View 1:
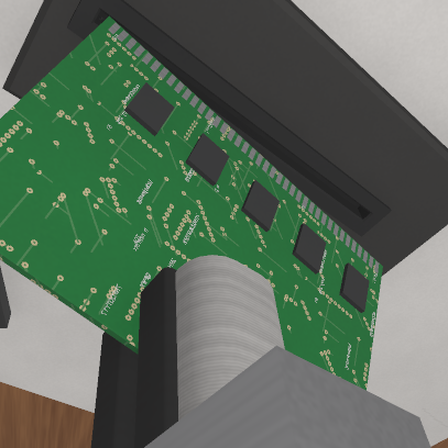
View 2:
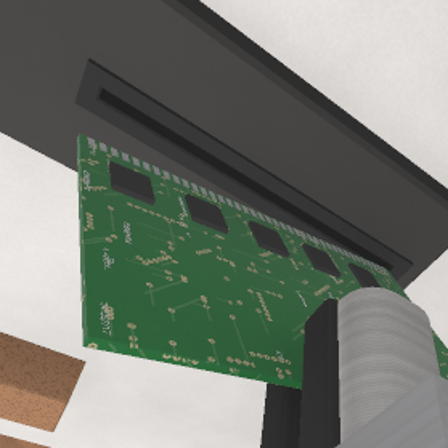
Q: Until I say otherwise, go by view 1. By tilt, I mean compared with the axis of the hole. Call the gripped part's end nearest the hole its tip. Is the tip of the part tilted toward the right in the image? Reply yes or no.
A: yes

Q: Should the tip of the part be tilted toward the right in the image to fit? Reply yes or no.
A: no
